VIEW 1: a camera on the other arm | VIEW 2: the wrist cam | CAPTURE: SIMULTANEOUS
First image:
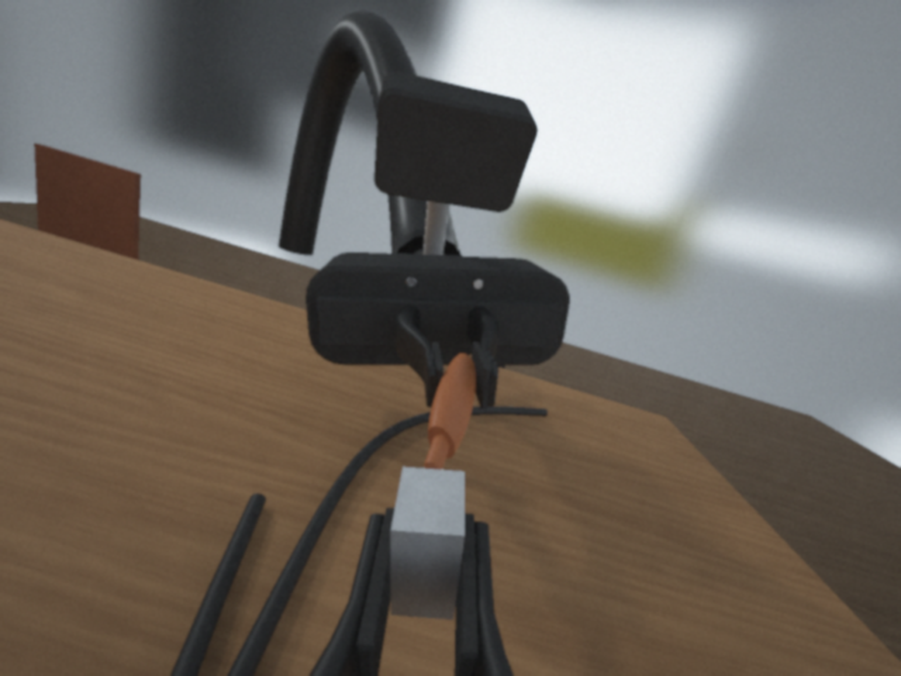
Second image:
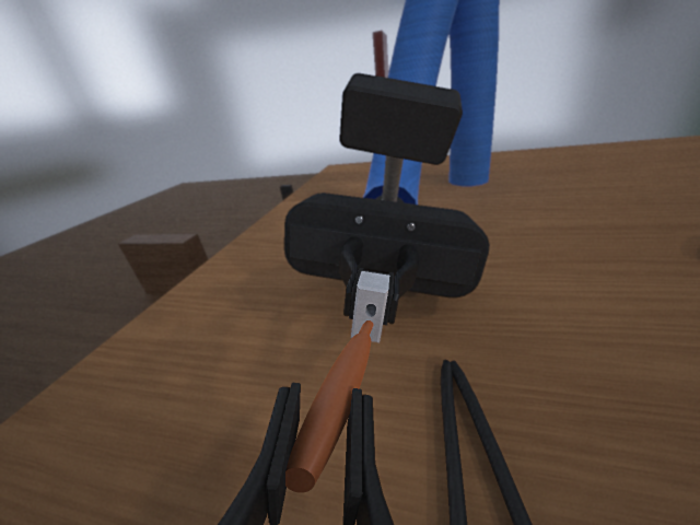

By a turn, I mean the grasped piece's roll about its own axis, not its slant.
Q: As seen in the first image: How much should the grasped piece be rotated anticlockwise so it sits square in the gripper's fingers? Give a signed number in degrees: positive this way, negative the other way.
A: -26
